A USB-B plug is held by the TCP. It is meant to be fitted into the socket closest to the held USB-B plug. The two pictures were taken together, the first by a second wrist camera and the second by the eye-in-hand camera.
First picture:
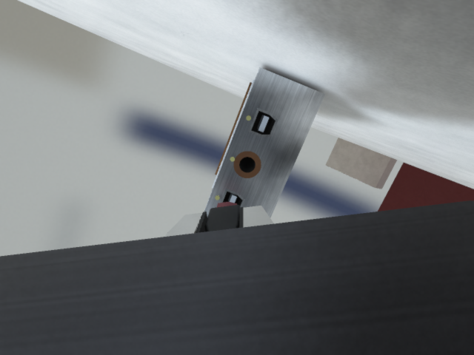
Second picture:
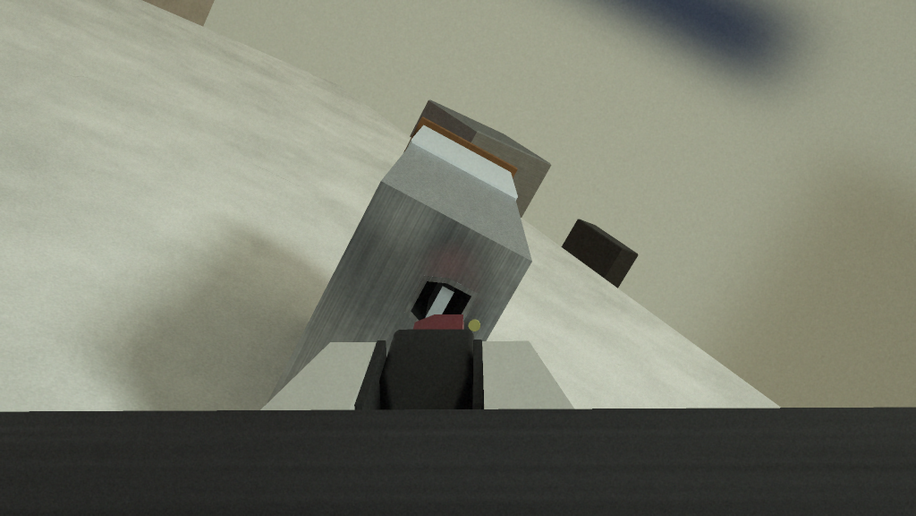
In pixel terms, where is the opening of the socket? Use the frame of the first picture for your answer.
[231, 203]
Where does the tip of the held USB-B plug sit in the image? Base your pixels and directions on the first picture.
[228, 211]
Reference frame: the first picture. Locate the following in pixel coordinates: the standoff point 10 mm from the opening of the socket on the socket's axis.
[231, 210]
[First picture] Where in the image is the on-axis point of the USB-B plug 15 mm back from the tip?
[226, 225]
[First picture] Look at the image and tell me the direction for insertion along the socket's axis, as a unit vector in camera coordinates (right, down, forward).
[0.02, -0.23, 0.97]
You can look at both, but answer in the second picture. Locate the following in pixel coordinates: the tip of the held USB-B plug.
[439, 339]
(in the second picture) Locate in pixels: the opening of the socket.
[439, 306]
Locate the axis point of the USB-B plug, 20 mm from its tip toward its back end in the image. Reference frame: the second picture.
[430, 396]
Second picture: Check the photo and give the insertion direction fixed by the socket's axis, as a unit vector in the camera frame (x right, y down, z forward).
[0.03, -0.25, 0.97]
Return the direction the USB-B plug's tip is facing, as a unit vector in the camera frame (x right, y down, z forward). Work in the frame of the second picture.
[0.03, -0.26, 0.97]
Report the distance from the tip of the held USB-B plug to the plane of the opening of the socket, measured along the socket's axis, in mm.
13.0 mm
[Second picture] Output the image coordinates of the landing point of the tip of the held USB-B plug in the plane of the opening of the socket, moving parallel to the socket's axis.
[443, 311]
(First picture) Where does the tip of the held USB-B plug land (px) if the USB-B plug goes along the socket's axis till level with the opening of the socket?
[230, 201]
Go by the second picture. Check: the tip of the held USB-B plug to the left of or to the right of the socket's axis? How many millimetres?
right, 0.8 mm
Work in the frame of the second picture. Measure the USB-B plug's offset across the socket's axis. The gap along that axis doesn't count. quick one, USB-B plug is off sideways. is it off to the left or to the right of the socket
to the right
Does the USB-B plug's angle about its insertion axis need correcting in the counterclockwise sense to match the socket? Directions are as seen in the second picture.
No.
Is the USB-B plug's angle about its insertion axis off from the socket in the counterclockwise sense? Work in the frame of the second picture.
Yes.
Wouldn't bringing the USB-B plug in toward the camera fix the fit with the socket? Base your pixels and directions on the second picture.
Yes
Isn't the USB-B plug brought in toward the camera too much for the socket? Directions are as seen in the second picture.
No
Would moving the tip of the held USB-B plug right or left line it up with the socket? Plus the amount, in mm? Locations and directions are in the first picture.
right, 0.9 mm
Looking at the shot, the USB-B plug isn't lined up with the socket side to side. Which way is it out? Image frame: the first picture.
Left
